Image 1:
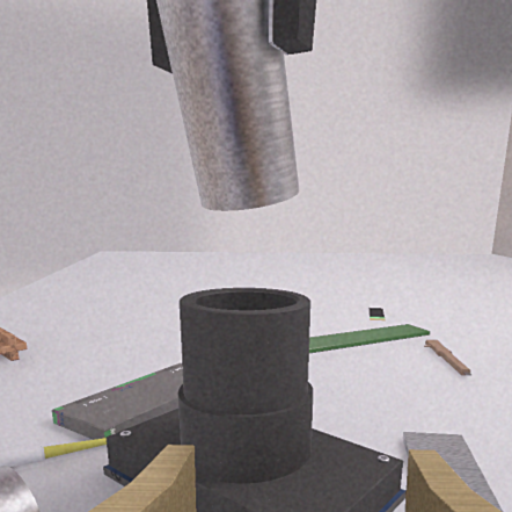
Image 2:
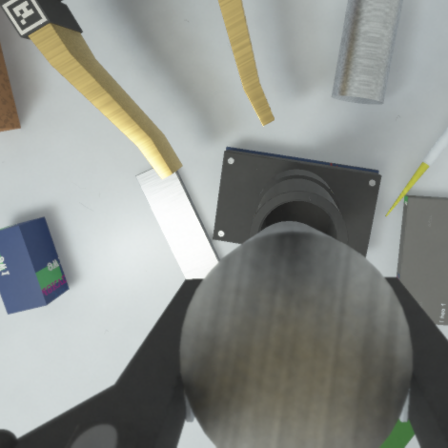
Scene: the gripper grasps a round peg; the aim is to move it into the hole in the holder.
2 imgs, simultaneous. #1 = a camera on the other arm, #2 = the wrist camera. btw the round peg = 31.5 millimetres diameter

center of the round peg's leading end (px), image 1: (250, 196)
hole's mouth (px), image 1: (245, 298)
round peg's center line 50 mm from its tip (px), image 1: (218, 5)
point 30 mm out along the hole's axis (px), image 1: (245, 208)
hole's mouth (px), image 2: (298, 239)
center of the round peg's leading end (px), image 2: (289, 267)
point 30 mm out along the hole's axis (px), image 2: (300, 269)
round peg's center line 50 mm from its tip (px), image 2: (292, 311)
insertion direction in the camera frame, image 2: [0.05, -0.11, 0.99]
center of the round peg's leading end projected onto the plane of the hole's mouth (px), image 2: (290, 234)
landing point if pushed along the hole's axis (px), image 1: (251, 300)
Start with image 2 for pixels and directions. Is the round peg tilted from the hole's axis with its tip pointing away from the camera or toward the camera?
away
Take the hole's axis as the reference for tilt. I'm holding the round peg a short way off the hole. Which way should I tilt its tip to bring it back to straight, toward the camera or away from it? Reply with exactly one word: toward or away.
toward
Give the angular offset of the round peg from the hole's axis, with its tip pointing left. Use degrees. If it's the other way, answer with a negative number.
1
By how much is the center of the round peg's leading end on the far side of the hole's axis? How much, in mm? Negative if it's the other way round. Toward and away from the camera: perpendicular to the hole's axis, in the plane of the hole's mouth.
-2.5
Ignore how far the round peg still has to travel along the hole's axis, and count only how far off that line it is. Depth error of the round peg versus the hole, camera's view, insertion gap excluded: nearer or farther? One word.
nearer
